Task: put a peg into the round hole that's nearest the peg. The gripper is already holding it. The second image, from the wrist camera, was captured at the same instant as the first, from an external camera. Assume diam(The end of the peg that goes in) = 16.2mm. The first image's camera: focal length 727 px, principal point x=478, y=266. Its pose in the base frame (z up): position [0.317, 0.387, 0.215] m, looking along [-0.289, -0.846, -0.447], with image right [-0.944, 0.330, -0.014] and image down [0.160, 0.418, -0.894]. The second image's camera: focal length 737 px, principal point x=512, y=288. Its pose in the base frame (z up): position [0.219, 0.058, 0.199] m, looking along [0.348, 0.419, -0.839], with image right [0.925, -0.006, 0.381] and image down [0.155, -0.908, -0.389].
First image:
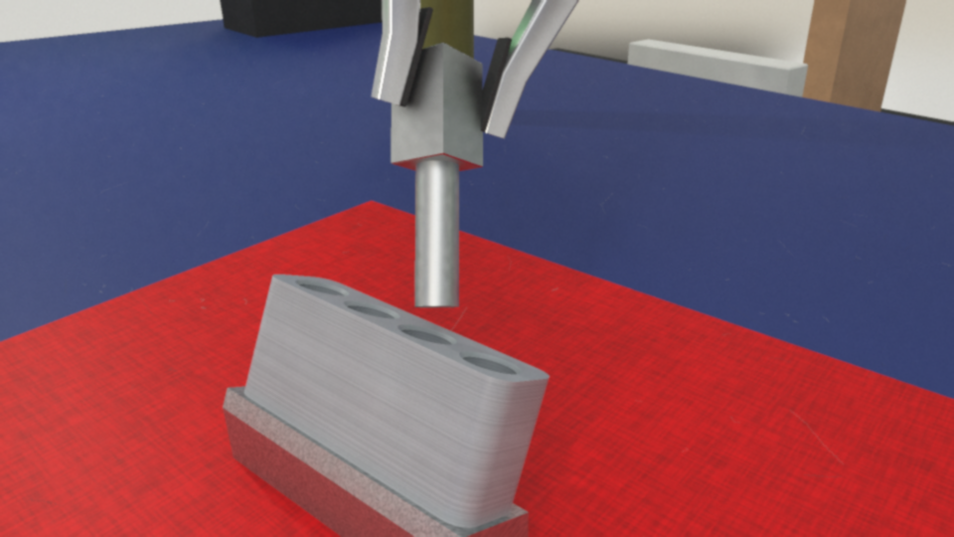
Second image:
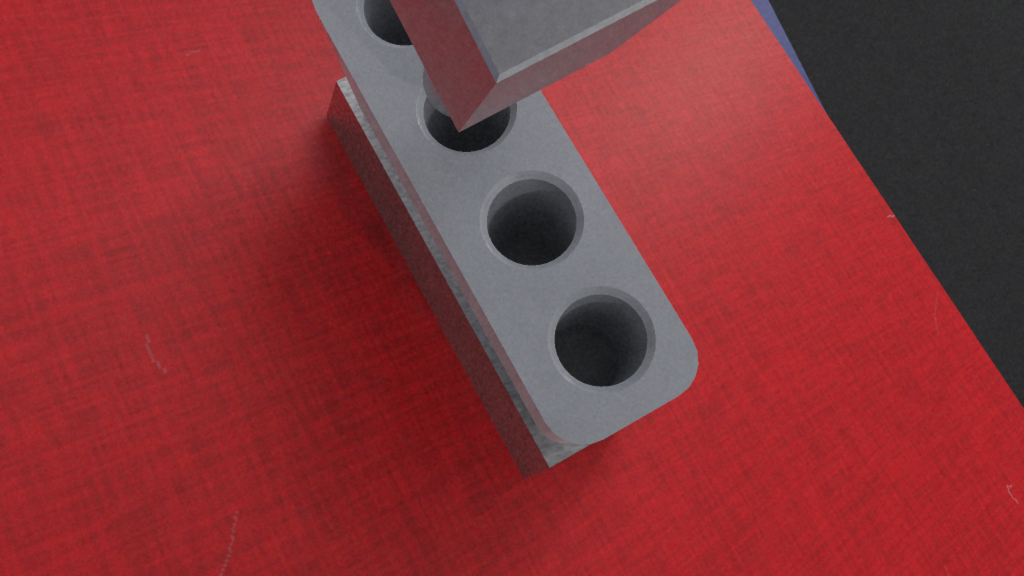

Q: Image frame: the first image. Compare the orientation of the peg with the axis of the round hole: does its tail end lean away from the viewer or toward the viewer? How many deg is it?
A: 13° away
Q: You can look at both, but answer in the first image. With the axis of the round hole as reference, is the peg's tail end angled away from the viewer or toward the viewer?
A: away
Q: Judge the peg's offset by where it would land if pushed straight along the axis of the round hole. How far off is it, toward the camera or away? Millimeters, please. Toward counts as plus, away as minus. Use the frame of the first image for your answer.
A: +0.9 mm
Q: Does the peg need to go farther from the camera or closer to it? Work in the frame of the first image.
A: Farther from the camera, by 0.9 mm.
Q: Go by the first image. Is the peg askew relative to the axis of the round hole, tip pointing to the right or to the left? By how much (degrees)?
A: 15° right
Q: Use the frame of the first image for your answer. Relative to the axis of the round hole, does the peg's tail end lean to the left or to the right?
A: left
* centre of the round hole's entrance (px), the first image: x=427, y=334
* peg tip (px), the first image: x=437, y=306
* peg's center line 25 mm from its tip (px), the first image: x=437, y=239
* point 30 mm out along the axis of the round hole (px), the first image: x=448, y=256
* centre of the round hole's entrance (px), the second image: x=466, y=108
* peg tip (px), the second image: x=461, y=79
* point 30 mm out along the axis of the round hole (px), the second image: x=456, y=36
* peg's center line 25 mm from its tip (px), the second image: x=473, y=54
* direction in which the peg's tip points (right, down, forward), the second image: [-0.15, -0.10, 0.98]
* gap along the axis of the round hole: 11.0 mm
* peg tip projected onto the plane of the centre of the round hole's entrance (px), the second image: x=464, y=103
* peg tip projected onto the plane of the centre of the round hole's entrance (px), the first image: x=429, y=335
